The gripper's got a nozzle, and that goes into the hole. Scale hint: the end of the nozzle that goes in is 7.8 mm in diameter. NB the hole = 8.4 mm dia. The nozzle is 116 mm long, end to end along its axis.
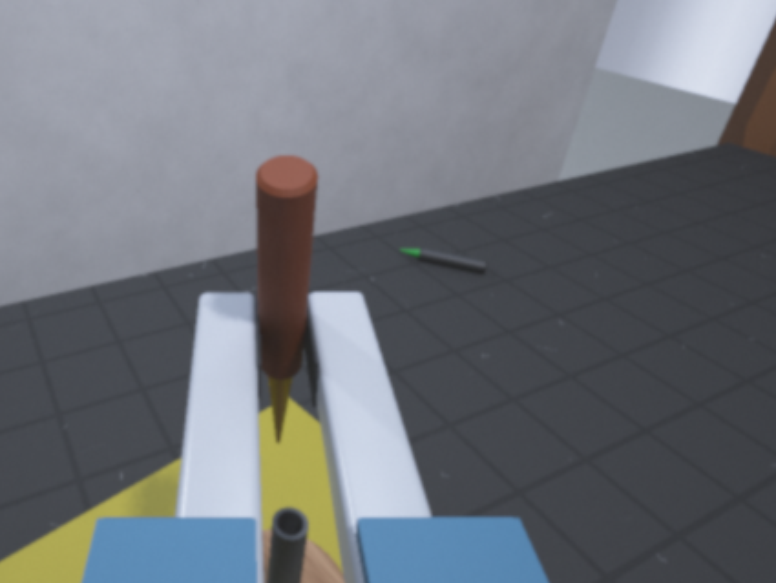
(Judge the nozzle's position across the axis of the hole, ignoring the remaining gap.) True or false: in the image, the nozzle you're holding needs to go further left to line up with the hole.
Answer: False
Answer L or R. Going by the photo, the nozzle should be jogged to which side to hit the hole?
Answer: R
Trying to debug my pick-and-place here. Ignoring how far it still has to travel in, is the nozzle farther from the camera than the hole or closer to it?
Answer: Farther
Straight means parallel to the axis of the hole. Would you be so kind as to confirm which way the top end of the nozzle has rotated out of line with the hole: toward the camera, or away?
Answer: Toward
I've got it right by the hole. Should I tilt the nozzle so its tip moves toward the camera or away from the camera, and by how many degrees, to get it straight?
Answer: Tip toward the camera, 18°
